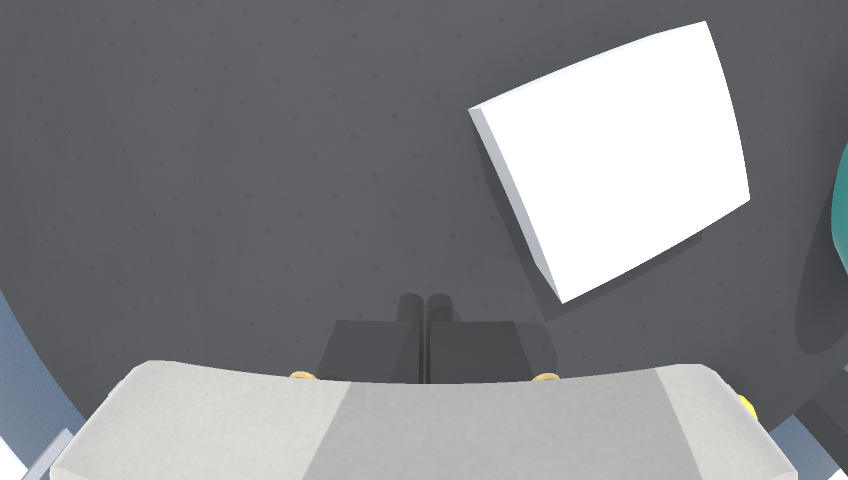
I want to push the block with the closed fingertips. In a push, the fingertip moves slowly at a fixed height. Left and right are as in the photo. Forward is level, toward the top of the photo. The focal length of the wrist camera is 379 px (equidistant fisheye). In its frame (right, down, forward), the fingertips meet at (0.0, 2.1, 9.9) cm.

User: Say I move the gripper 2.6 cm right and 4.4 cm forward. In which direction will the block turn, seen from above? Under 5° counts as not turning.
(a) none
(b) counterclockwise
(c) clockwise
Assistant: c

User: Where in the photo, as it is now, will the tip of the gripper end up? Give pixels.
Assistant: (536, 154)

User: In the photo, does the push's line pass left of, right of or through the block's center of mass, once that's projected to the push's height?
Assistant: Left of it
